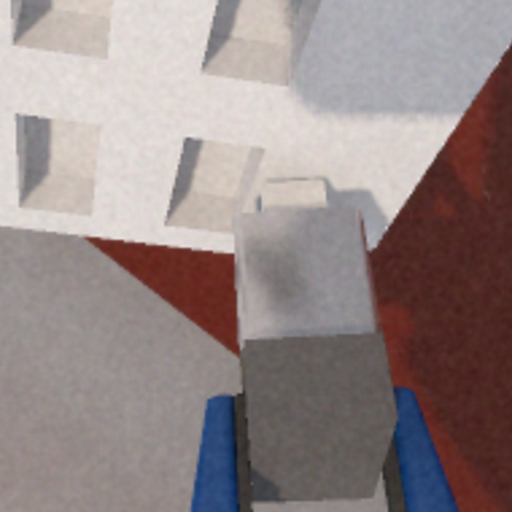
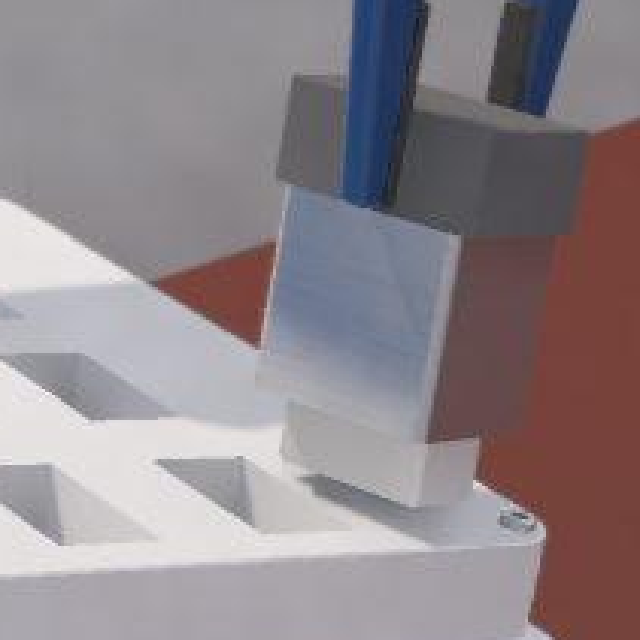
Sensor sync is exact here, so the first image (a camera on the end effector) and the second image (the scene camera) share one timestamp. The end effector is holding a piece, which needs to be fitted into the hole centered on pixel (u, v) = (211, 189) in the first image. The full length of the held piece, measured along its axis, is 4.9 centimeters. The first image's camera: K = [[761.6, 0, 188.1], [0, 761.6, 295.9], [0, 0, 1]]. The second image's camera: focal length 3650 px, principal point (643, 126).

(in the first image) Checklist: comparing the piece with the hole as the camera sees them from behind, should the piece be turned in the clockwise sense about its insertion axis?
Yes

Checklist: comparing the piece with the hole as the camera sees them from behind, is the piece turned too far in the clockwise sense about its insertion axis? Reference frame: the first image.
No

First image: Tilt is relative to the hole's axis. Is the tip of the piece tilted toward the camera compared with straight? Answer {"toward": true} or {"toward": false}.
{"toward": false}

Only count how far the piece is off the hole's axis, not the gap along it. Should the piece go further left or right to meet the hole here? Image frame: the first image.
left

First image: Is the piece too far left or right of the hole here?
right

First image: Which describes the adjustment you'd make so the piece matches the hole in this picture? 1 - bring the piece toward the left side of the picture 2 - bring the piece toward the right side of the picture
1

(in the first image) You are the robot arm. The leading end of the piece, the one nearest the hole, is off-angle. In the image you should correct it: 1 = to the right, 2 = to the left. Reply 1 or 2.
1

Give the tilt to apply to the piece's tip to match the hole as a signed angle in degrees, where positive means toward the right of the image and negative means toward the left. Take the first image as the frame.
+2°

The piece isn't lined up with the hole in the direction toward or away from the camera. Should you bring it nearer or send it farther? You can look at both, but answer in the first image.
Nearer
